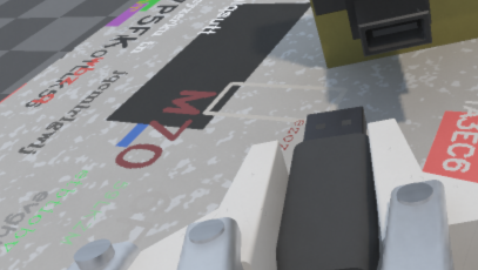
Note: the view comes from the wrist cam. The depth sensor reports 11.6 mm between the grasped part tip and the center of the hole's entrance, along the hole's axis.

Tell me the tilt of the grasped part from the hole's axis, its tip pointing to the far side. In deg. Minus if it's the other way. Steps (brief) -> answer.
If it were straight, the grasped part would be seen about 36° from end-on
It's seen about 32° from end-on
Its back end leans 36 - 32 = 4° to the near side, so its tip points to the far side
=> +4

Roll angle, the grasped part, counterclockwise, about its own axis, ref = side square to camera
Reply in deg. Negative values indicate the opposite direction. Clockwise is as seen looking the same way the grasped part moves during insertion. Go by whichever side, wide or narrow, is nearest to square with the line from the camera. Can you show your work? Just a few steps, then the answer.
Across its tip, its midline runs from (309, 122) to (364, 114)
Square to the camera, that would run from (308, 116) to (365, 120)
So it's rolled about 15° counterclockwise
=> +15

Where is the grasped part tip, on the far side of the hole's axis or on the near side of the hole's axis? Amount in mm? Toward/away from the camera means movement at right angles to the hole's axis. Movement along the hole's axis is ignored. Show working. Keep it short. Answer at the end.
Tip at (336, 118), hole at (396, 35)
Gap along the axis ≈ 11.6 mm
Pushed straight in, it lands at (334, 89)
Its miss has a component of 42.5 px to the far side
Scale that way ≈ 3.97 px/mm
Offset = 42.5 / 3.97 = 10.7 mm
=> 10.7 mm to the far side

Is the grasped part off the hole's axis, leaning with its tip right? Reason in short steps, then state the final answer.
Tip at (336, 118)
30 mm back along its center line: (330, 216)
If it were straight, that would be at (344, 223)
The difference has a component of 12.2 px left
At about 6.04 px/mm, that's 12.2 / 6.04 = 2.0 mm
Its back end leans asin(2.0 / 30) = 4° that way, so its tip points right
=> yes

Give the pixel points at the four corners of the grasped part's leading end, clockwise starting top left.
(306, 114), (363, 105), (366, 123), (311, 131)

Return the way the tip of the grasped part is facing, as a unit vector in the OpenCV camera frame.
[0.01, -0.58, 0.81]

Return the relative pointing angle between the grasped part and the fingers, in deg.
10

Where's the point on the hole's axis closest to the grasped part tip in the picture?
(403, 62)
